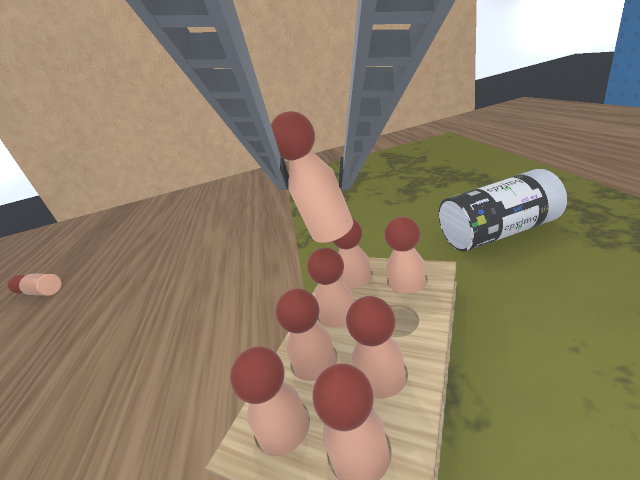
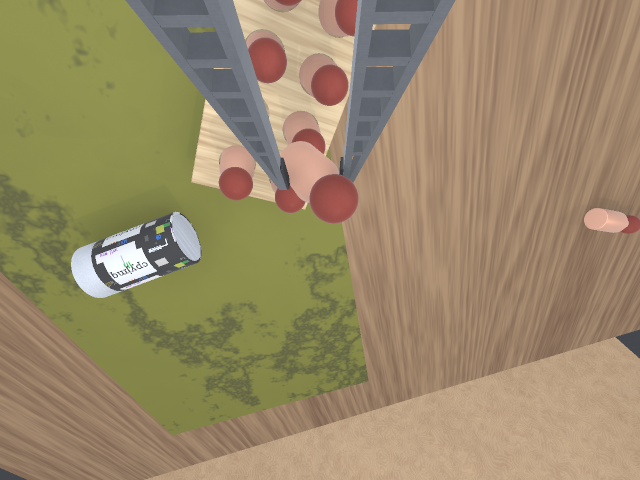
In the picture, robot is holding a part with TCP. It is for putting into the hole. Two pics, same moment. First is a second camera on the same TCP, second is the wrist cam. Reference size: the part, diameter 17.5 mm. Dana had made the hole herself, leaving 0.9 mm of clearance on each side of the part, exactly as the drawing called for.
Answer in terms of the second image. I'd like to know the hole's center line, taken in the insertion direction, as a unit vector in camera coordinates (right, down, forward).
[-0.18, -0.56, 0.81]

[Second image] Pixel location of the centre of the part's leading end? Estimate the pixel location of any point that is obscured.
(299, 162)

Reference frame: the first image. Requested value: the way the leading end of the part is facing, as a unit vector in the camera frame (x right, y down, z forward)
[0.37, 0.78, 0.50]

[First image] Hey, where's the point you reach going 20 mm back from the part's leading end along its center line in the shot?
(313, 186)

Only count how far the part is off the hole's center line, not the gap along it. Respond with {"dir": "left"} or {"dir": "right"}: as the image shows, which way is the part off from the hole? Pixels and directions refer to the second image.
{"dir": "right"}

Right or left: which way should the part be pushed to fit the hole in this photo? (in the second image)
It should be pushed to the left.

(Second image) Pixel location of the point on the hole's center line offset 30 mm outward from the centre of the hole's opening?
(250, 130)

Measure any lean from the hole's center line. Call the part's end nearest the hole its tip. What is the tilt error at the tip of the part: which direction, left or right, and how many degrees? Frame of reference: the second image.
Left, 9°

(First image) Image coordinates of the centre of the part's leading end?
(332, 229)

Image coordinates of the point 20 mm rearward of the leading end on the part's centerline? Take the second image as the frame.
(314, 178)

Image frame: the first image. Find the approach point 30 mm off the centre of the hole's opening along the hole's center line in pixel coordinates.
(387, 262)

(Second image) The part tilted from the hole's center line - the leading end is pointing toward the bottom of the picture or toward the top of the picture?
down

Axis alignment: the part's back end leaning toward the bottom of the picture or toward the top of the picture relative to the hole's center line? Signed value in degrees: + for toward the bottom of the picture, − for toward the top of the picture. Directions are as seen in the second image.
-3

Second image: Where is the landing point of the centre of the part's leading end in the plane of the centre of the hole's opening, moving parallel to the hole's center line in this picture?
(289, 132)

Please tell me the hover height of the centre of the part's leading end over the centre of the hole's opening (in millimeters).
42.4 mm

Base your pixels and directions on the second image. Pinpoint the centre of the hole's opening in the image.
(249, 113)

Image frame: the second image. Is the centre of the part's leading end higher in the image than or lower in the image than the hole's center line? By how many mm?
lower, 10.3 mm

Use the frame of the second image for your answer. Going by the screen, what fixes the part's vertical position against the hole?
Bring it higher

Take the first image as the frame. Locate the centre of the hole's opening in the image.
(395, 319)

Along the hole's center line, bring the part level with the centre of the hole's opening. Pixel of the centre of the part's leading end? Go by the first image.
(350, 309)

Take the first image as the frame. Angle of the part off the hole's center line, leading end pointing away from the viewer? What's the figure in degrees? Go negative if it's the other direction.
+3
